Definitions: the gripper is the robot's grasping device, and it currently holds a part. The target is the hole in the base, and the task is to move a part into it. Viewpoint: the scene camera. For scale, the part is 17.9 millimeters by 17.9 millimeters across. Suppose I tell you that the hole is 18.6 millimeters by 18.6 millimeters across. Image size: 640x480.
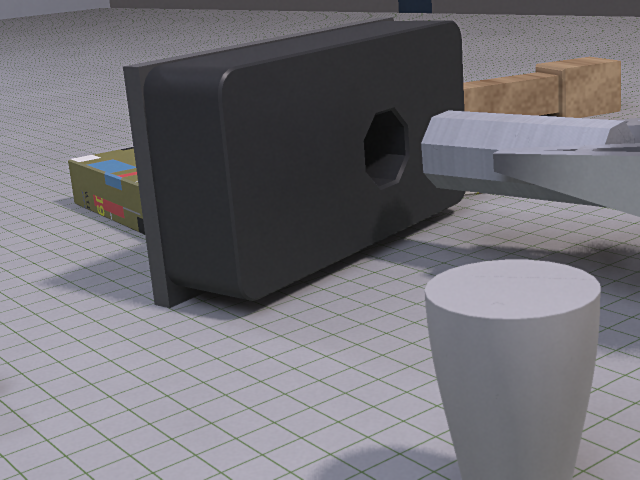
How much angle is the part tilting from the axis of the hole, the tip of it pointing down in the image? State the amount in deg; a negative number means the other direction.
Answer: 0
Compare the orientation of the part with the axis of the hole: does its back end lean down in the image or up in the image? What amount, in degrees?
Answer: 0°
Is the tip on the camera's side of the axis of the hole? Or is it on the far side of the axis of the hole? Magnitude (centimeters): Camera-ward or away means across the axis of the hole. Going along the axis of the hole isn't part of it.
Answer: 0.03 cm to the camera's side
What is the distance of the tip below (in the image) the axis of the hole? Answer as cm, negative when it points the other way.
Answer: -0.09
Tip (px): (442, 149)
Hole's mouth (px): (387, 148)
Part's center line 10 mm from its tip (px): (477, 152)
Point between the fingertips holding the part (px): (522, 148)
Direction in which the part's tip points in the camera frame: [-0.77, -0.13, 0.62]
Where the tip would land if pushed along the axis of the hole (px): (387, 144)
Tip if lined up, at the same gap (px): (442, 153)
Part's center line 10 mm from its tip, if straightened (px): (478, 151)
